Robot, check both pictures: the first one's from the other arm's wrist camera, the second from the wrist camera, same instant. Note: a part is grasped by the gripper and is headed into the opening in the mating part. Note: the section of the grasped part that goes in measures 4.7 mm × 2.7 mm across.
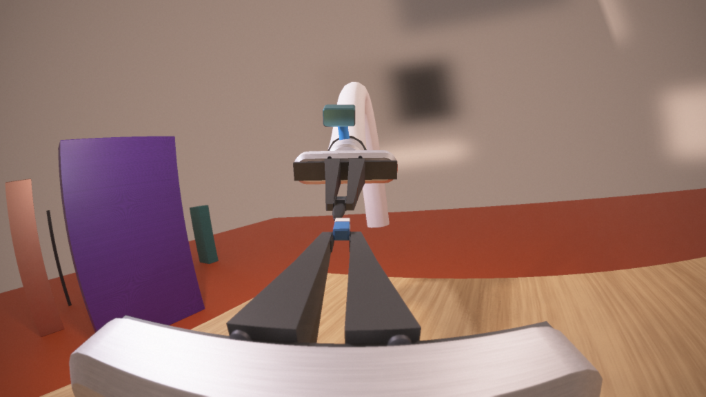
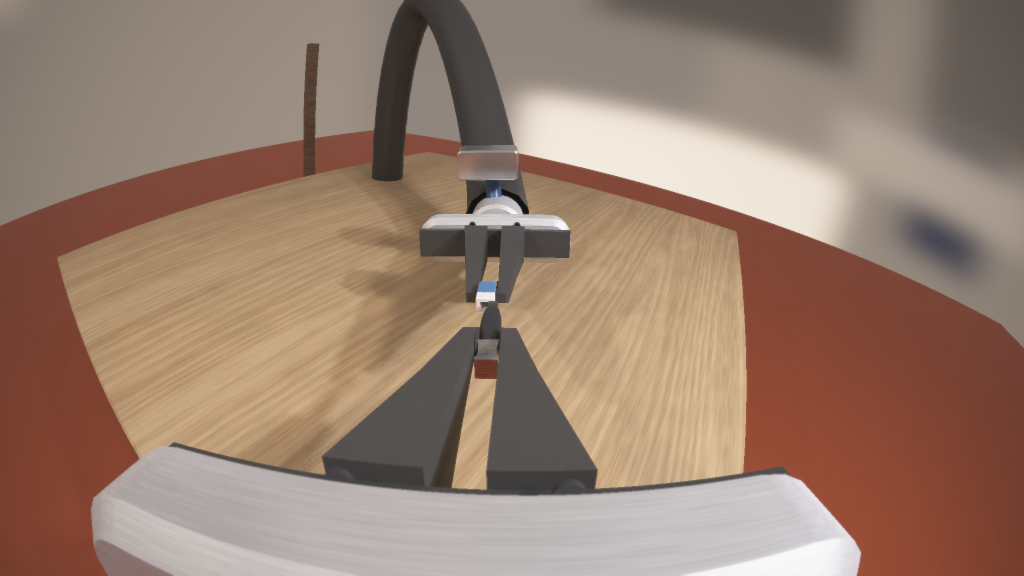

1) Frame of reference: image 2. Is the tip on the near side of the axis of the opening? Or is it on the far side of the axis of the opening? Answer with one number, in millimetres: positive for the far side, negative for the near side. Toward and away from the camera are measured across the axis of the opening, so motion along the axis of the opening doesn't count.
-2.3

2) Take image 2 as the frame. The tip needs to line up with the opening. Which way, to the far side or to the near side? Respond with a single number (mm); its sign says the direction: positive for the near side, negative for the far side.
-2.3

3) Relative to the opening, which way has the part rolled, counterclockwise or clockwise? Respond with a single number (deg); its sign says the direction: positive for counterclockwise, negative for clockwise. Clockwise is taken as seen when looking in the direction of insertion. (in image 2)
0

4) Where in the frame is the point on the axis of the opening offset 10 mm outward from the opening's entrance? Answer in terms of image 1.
(343, 219)

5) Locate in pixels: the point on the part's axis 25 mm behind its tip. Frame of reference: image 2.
(490, 325)

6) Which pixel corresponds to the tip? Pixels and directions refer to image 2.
(493, 302)

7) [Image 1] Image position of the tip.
(336, 220)

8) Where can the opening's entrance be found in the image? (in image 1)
(342, 223)

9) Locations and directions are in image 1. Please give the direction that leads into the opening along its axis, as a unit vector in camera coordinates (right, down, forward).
[-0.01, 0.19, -0.98]

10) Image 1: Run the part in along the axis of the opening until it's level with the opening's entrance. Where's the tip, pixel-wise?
(336, 220)

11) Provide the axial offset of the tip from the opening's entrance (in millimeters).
0.9

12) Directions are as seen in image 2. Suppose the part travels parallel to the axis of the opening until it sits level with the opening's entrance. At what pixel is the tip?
(493, 301)

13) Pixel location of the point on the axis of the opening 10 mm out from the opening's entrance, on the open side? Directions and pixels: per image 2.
(483, 314)

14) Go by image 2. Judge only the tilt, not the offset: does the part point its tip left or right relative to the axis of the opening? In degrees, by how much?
0°

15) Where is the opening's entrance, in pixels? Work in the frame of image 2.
(485, 305)

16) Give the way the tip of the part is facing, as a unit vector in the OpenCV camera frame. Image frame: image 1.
[-0.01, 0.19, -0.98]

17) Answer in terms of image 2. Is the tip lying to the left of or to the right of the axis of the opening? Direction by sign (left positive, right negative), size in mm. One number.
-3.8

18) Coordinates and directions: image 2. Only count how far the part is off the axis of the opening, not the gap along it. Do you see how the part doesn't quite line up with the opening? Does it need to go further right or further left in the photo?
It needs to go further left.

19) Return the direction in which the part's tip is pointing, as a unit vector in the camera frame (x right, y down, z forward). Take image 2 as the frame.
[0.00, -0.36, 0.93]
